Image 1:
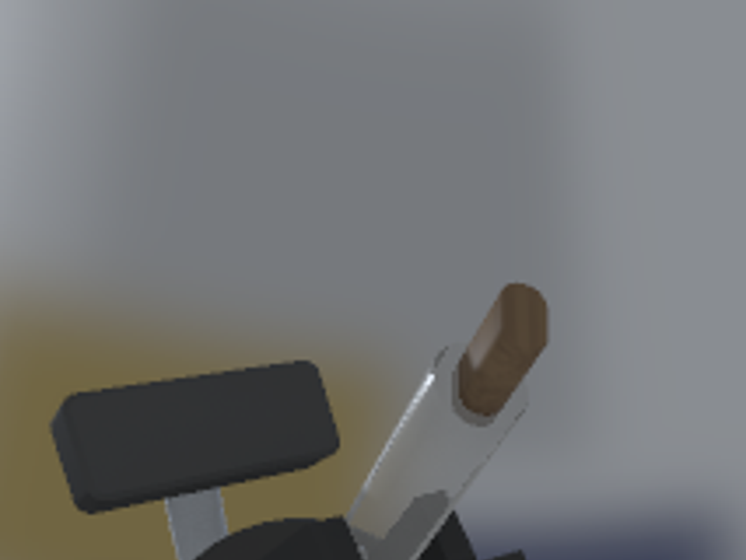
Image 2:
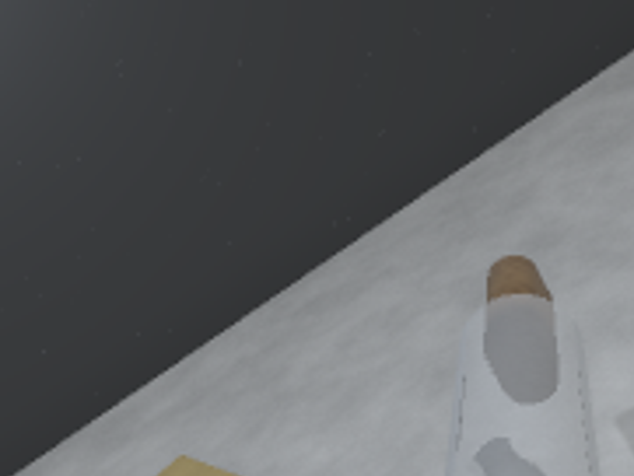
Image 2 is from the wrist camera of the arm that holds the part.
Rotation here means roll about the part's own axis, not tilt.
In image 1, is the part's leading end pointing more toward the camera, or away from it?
toward
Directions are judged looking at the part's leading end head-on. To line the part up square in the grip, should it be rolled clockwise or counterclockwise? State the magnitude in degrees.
26° counterclockwise
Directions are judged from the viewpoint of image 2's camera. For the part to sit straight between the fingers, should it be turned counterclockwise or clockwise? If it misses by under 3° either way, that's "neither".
clockwise
